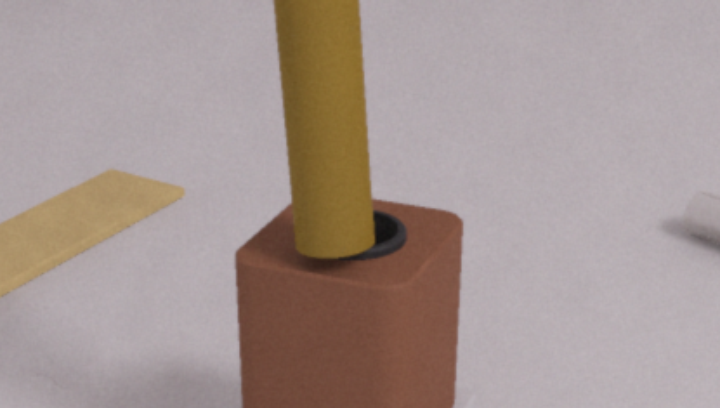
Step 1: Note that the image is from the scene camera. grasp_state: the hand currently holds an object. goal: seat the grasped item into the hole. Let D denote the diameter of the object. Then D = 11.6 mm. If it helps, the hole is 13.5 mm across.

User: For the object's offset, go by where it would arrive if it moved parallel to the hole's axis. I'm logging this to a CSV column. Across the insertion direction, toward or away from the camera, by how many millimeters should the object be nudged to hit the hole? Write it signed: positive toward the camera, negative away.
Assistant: -7.4
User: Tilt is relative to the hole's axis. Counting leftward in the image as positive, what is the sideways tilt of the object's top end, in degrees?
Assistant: 4°
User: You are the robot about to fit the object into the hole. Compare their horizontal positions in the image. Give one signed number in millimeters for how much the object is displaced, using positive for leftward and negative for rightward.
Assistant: +2.8 mm
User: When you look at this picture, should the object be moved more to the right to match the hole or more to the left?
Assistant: right
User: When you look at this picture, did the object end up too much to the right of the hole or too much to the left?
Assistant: left
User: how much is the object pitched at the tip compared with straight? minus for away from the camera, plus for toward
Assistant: +5°
